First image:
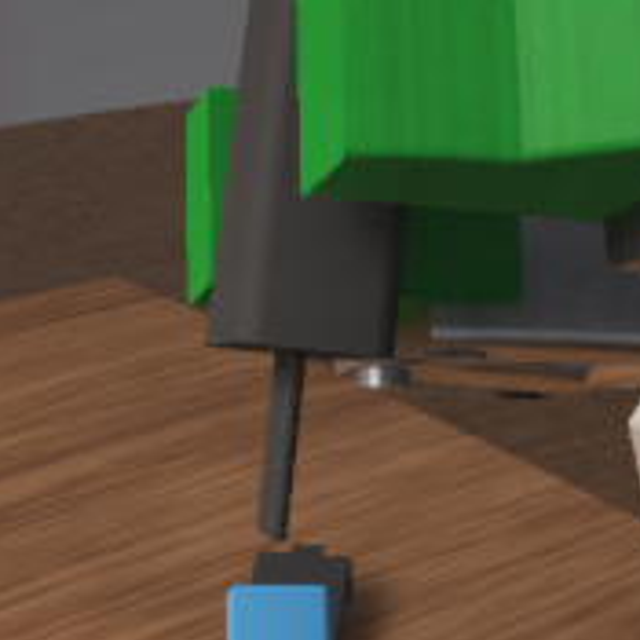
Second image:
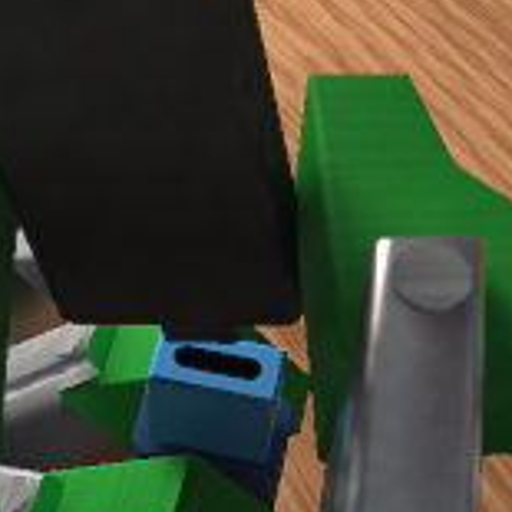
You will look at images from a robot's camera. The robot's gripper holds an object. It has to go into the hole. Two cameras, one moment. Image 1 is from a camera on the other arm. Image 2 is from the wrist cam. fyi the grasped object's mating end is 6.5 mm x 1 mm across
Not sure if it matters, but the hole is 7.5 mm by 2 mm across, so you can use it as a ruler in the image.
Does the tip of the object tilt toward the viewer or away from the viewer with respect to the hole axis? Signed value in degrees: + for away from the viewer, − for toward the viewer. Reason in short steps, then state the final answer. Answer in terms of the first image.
If it were straight, the object would be seen about 92° from end-on
It's seen about 84° from end-on
Its back end leans 92 - 84 = 8° toward the viewer, so its tip points away from the viewer
Answer: 8
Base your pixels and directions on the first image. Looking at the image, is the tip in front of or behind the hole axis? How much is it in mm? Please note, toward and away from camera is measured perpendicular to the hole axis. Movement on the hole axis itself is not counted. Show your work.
The first image: tip at (270, 534), hole at (276, 584)
The second image: tip at (202, 338), hole at (218, 362)
Let g be the gap along the axis, d the offset away from the first image's camera, and s the offset to the right in the first image
s ≈ -0.3 mm
In the first image it looks 3.0 mm out along the axis: 1.0 g = 3.0
In the second image it looks -1.4 mm across the axis (right is positive): 0.99 d - 0.17 s = -1.4
Solving: g = 3.0 mm, d = -1.5 mm
Answer: in front, 1.5 mm
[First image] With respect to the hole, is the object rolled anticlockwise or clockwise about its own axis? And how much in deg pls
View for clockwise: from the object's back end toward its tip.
anticlockwise, 8°
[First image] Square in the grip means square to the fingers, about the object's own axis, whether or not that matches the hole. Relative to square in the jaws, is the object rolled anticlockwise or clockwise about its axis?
clockwise
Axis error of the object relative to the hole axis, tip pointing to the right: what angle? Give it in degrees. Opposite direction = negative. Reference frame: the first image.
-7
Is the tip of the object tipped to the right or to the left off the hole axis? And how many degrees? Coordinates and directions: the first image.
left, 7°
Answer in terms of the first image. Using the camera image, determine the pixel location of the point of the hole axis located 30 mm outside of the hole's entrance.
(269, 107)
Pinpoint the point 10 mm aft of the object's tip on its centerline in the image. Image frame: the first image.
(289, 365)
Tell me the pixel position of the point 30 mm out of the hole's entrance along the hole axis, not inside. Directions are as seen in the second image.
(233, 137)
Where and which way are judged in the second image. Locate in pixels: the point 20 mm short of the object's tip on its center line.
(162, 214)
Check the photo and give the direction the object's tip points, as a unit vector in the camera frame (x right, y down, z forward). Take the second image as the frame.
[0.18, 0.59, 0.78]
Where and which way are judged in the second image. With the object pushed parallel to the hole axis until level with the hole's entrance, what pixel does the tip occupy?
(201, 356)
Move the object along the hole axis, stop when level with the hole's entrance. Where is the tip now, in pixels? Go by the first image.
(271, 585)
